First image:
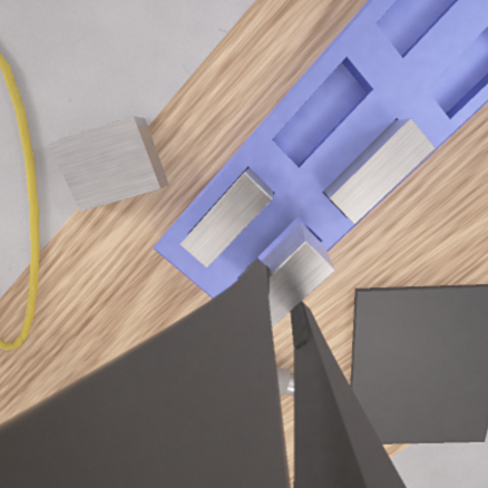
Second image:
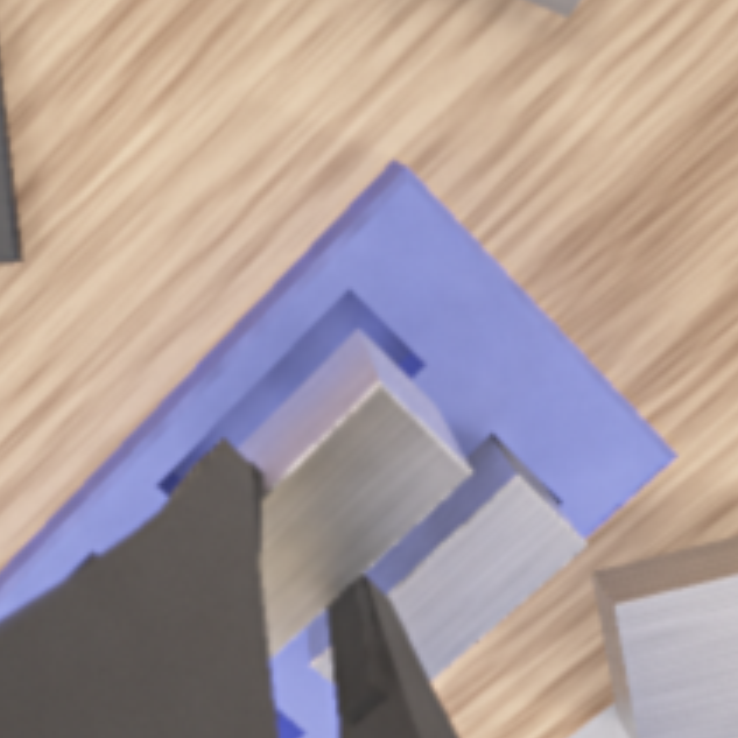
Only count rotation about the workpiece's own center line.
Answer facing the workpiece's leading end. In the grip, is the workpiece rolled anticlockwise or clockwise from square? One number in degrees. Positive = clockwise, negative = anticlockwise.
2
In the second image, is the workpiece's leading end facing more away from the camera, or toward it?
Away
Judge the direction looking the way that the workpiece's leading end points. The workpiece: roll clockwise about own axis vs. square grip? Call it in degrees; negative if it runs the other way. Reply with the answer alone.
-2
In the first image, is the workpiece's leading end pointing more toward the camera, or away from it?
Away
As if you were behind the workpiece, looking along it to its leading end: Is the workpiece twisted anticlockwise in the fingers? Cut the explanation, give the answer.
Yes
